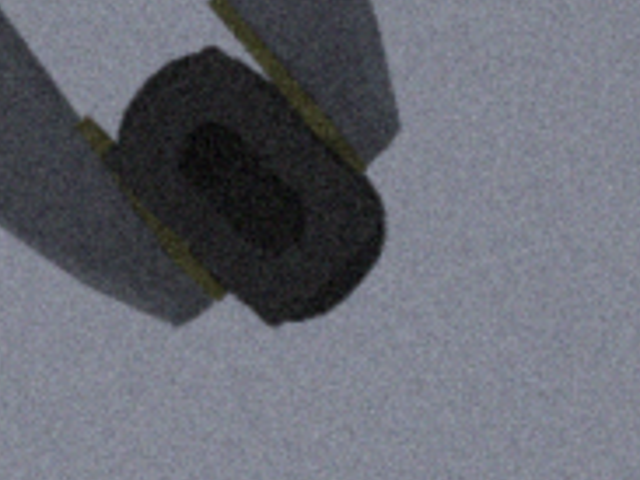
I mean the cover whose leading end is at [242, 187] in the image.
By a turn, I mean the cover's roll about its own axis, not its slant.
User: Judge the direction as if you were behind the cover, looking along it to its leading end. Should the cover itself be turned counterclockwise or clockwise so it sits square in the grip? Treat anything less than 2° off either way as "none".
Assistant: Counterclockwise

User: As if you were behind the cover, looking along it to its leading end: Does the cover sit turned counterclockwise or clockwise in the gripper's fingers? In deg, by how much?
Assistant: 4° clockwise

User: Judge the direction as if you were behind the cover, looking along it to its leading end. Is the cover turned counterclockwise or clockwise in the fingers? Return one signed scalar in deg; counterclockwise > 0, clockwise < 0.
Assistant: -4

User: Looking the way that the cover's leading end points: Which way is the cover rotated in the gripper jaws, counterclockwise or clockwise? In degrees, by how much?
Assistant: 4° clockwise
